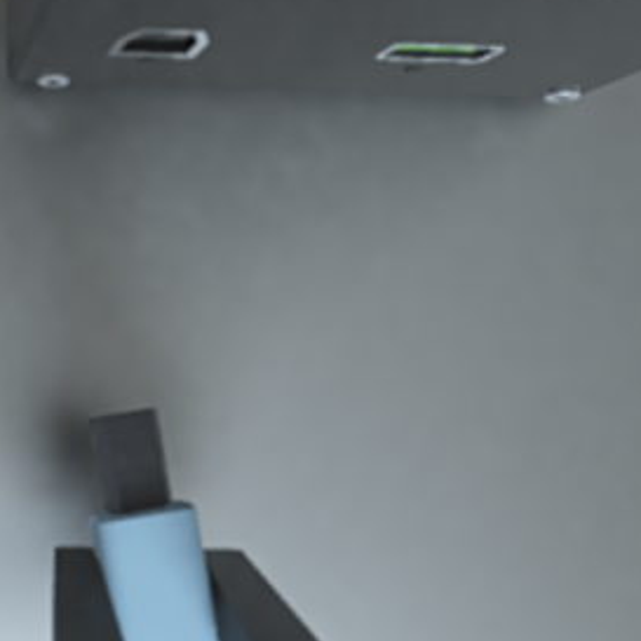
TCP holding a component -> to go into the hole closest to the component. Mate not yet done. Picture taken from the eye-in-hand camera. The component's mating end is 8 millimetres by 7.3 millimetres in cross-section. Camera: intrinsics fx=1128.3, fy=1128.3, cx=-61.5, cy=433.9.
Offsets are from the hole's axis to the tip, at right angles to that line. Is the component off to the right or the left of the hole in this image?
The left
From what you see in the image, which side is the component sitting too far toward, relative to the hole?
The left
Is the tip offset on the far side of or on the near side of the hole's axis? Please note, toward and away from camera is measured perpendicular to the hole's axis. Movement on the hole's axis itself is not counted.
far side
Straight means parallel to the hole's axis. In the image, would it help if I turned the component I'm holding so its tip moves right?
Yes
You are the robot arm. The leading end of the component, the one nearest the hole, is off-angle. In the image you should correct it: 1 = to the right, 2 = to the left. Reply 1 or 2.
1
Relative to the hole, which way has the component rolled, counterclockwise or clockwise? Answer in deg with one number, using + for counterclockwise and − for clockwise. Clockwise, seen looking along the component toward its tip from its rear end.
5
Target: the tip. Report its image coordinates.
x=123, y=412
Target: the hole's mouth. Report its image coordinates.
x=161, y=43
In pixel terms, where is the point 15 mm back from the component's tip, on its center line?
x=144, y=532
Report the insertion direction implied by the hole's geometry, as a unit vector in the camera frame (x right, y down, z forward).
[0.01, -1.00, -0.04]
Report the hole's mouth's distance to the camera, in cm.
14.4 cm
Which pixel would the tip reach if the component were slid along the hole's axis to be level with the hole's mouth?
x=130, y=53
